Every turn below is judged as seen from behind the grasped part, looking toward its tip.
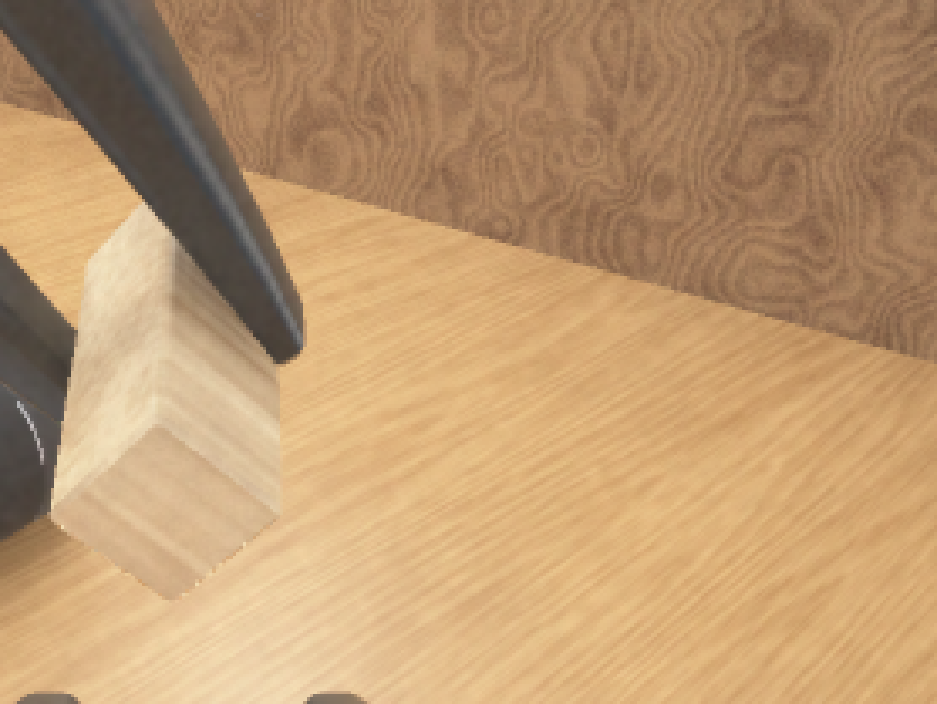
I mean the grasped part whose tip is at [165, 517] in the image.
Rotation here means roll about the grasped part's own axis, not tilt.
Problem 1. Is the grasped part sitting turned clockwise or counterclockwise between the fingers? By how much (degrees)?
Clockwise, 11.0°
